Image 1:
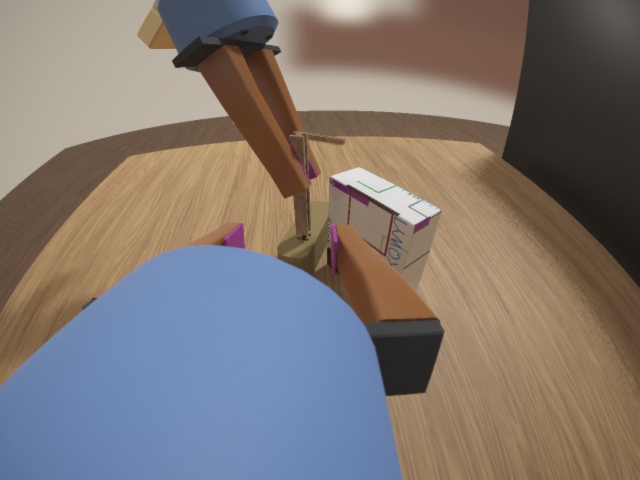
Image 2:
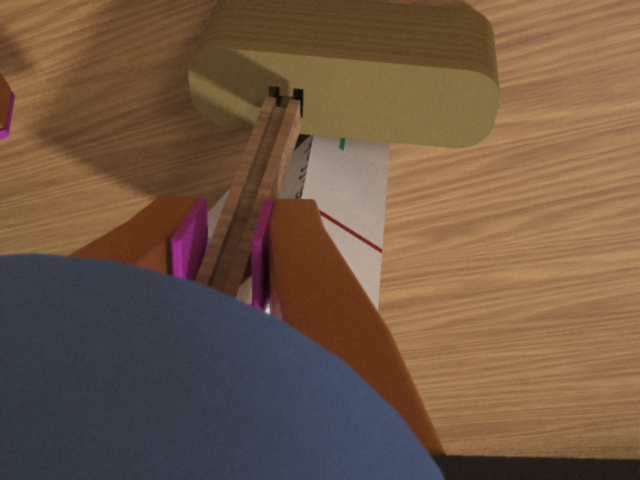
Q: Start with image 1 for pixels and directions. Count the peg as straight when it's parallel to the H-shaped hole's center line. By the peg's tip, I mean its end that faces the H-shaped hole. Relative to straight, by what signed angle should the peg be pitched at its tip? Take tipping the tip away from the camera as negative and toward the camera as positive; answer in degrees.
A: +3°

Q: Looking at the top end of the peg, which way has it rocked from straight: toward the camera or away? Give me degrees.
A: Toward the camera, 3°
